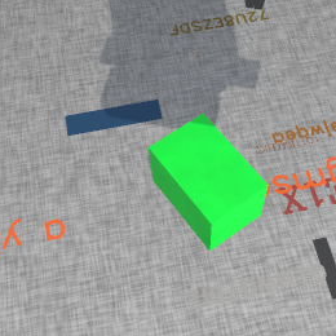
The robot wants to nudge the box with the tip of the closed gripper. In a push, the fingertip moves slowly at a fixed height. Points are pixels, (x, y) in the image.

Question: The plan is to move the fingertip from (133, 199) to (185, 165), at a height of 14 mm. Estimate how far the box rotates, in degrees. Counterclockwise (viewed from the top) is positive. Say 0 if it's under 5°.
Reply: -35
